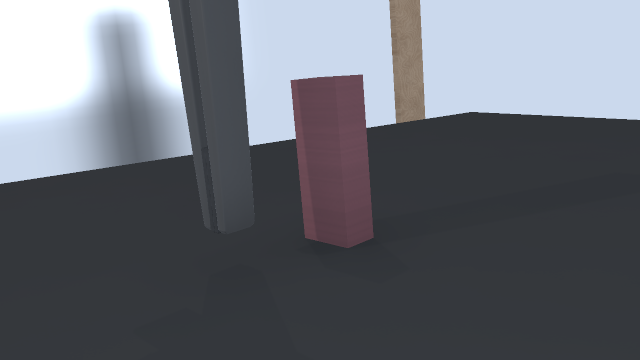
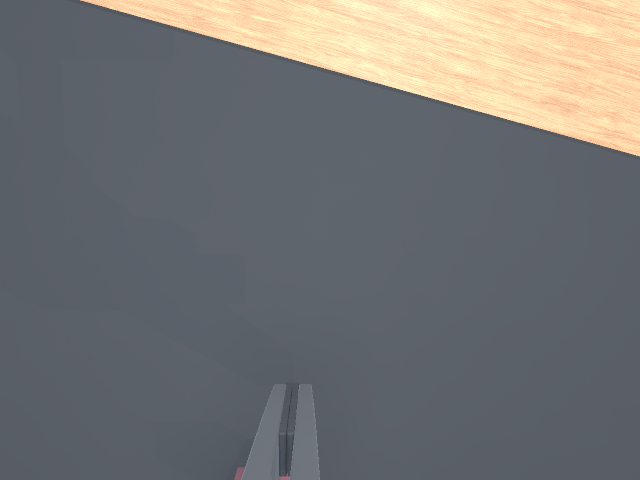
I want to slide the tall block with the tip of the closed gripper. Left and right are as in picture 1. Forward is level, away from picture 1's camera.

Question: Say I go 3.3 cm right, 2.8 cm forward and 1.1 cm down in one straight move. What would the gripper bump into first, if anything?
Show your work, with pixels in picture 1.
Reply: Path of the gripper's tip: [230, 228] to [315, 227]
Height above the table: 1.5 cm to 0.5 cm
After 3.4 cm, a finger hits the tall block at [302, 79].
Answer: The tall block
